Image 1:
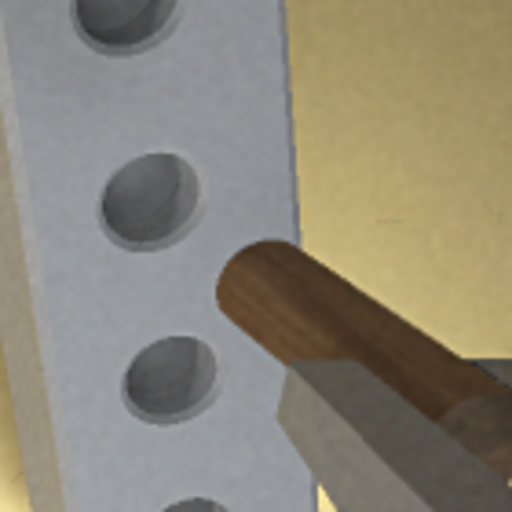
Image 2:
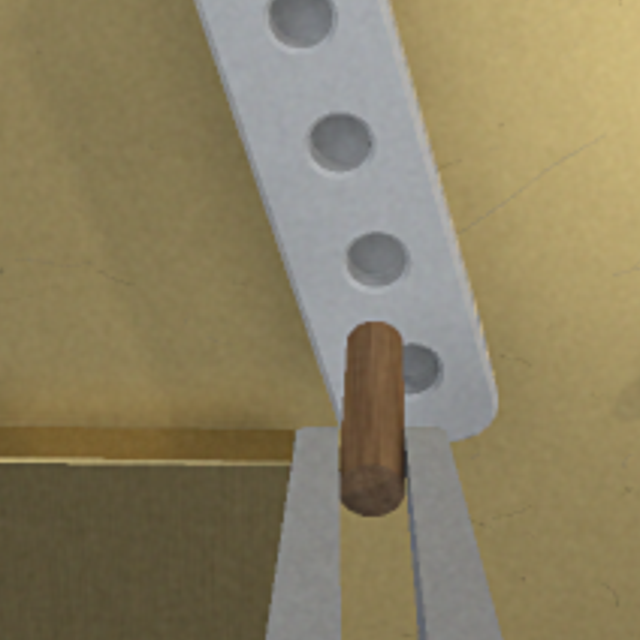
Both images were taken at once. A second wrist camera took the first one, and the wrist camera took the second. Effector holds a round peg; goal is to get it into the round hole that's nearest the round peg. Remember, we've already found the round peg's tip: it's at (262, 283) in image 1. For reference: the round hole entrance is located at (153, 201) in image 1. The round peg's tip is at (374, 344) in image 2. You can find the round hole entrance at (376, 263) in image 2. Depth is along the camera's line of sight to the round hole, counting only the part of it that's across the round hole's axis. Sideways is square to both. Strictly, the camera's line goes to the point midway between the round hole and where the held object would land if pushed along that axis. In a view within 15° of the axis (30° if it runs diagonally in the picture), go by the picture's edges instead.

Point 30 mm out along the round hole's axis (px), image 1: (289, 338)
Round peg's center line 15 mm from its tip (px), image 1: (358, 355)
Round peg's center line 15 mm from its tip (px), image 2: (373, 411)
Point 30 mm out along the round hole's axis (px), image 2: (384, 368)
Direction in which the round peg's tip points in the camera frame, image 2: [0.05, -0.41, 0.91]
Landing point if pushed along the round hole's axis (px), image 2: (370, 270)
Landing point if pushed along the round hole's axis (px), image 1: (165, 189)

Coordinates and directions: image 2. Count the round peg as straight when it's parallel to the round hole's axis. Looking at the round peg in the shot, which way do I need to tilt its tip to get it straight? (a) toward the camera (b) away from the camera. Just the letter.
b

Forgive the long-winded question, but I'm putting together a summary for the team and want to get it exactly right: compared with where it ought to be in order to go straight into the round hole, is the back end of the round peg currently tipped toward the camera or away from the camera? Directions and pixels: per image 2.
Away

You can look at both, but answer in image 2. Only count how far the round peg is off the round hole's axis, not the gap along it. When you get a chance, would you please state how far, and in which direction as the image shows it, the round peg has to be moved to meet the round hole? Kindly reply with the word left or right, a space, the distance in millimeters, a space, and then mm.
right 1.0 mm

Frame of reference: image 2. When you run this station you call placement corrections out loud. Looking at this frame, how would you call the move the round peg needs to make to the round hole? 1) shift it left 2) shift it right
2

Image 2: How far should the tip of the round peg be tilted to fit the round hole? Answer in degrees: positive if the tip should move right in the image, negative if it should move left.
-3°

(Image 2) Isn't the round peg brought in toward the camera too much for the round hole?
No

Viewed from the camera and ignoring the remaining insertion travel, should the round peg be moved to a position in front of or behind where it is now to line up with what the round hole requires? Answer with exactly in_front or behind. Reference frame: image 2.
in_front
